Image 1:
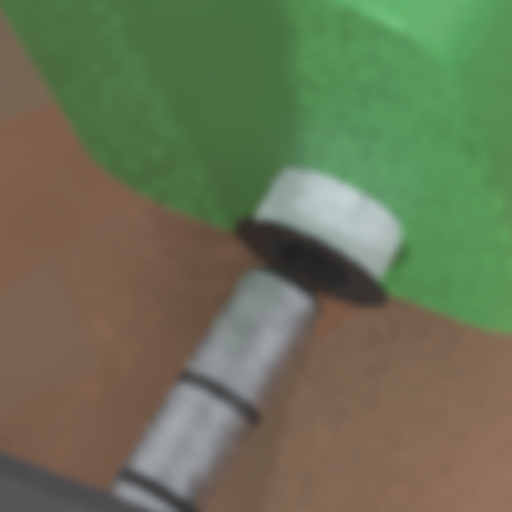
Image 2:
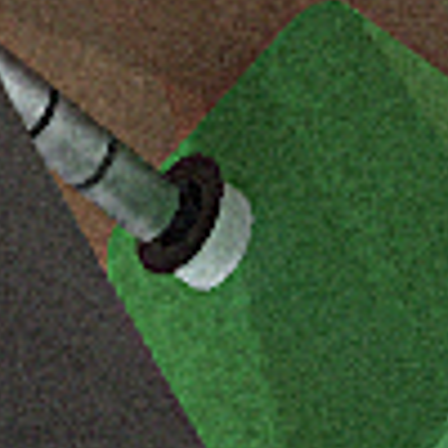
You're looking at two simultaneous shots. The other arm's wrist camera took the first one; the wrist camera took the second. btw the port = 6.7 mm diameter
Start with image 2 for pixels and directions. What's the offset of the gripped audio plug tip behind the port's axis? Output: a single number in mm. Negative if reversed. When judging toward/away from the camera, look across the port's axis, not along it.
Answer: -1.9

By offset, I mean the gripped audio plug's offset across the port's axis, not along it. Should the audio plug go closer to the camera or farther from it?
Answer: Farther

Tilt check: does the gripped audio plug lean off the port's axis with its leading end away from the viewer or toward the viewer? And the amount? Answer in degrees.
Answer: 1 degree away

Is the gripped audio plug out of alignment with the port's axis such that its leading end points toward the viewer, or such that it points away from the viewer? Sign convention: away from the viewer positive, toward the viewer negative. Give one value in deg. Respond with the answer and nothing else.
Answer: 1

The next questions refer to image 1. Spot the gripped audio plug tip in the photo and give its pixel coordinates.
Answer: (291, 283)

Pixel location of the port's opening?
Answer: (310, 262)

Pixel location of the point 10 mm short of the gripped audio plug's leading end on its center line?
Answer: (213, 407)

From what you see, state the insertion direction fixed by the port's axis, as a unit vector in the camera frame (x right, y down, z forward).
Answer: [0.38, -0.78, 0.49]

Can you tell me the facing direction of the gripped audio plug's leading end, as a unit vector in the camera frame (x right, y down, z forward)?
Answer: [0.44, -0.76, 0.47]

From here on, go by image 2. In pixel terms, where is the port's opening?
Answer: (179, 213)

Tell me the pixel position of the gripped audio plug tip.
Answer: (161, 215)

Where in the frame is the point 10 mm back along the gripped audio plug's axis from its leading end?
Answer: (85, 154)

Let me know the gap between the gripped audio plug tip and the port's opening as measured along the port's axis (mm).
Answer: 2.6

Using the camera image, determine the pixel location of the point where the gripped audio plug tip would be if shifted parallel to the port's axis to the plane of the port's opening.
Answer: (182, 230)

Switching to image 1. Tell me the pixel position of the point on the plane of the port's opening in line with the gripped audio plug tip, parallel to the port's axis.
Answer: (308, 251)
